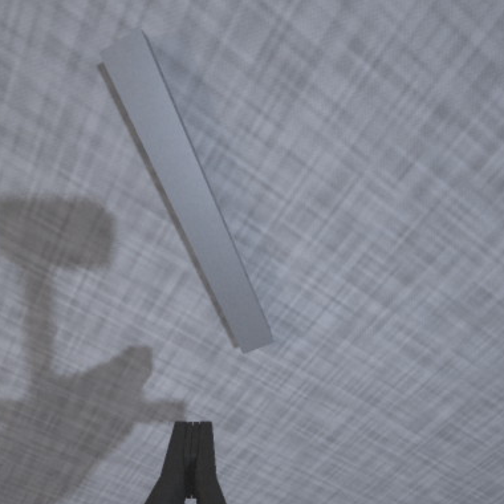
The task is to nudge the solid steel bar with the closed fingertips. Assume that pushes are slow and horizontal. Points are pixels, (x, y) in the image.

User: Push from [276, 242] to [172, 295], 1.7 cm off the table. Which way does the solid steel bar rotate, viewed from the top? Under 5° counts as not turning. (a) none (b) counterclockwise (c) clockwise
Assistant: c
